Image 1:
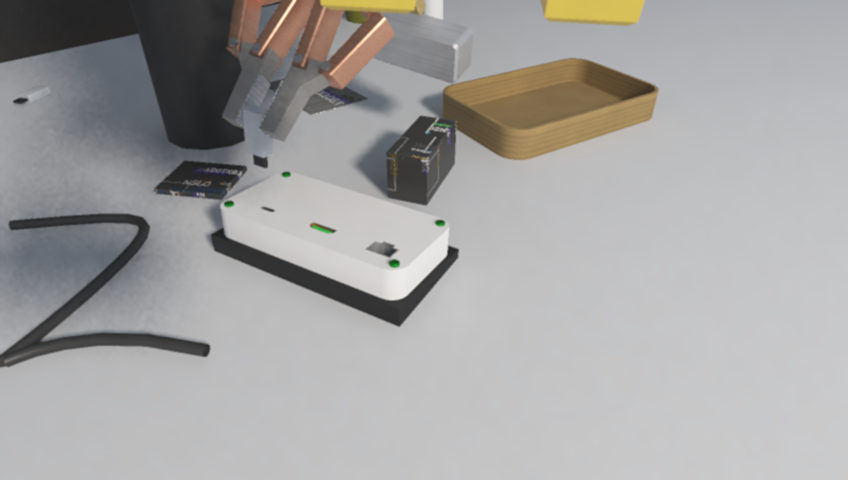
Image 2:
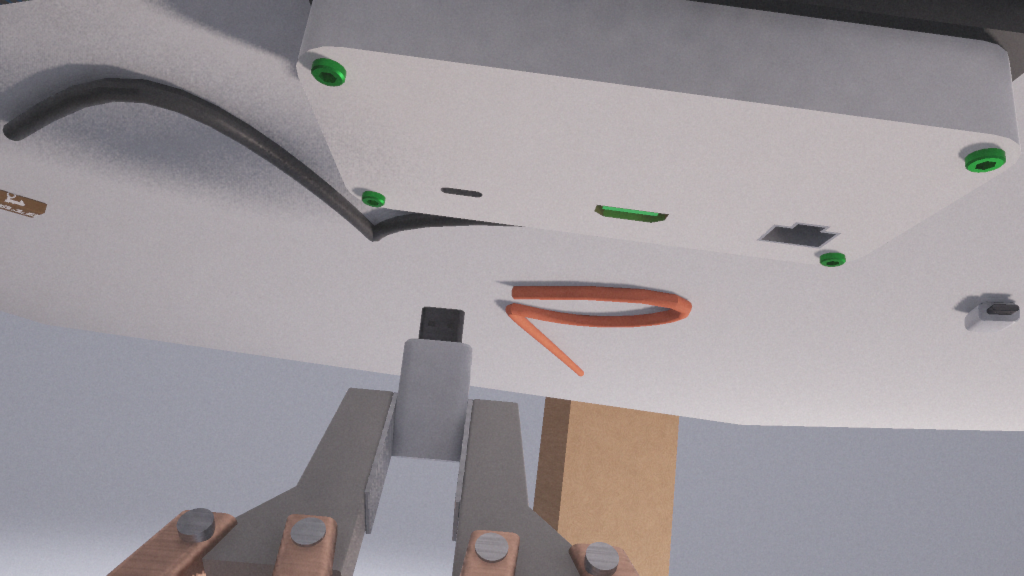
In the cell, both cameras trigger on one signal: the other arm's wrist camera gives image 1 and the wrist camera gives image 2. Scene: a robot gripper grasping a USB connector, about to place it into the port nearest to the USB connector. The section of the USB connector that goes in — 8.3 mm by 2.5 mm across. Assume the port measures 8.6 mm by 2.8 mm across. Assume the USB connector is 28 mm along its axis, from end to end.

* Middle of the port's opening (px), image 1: (267, 209)
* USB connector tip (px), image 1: (260, 165)
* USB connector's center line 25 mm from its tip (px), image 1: (256, 116)
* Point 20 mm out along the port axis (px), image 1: (263, 173)
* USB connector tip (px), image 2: (443, 309)
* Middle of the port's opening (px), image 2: (461, 192)
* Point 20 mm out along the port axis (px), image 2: (446, 285)
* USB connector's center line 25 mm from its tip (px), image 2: (428, 441)
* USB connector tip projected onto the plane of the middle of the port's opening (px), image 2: (461, 195)
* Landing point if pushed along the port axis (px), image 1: (265, 210)

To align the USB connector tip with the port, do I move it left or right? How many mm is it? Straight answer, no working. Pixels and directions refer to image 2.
0 mm

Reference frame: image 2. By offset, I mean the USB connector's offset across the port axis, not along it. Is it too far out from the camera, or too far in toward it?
Too far out from the camera, 1 mm.

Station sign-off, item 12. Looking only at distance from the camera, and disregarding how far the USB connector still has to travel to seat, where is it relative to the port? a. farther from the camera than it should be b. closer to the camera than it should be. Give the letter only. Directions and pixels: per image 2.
a

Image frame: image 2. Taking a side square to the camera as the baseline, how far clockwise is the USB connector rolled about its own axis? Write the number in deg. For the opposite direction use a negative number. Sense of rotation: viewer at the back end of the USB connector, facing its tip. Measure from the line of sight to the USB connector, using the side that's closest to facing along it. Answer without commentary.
-5

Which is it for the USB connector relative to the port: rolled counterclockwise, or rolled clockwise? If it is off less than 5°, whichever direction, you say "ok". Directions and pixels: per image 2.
ok
